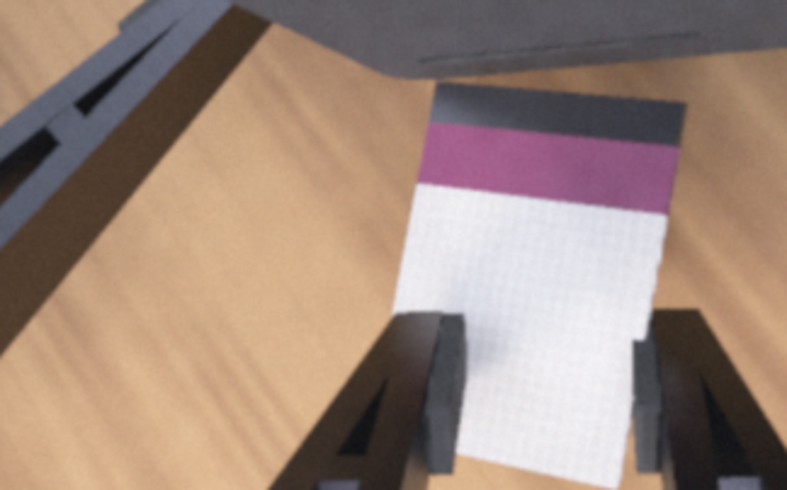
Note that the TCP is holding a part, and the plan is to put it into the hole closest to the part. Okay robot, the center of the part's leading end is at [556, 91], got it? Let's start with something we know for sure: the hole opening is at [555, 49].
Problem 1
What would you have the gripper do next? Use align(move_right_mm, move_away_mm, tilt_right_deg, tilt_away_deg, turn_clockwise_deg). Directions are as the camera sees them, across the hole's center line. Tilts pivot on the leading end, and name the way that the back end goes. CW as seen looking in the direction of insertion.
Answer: align(0.0, -0.1, 11, -1, 7)

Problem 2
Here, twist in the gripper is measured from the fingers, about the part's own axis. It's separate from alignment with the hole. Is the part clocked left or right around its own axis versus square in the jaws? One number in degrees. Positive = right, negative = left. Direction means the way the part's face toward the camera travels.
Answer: -25
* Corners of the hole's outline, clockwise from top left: [419, 59], [696, 33], [700, 37], [426, 63]
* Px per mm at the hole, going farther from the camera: 2.7
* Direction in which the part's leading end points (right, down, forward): [0.18, -0.98, 0.05]
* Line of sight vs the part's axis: 79°
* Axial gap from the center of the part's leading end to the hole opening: 3.9 mm
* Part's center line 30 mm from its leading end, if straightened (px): [561, 423]
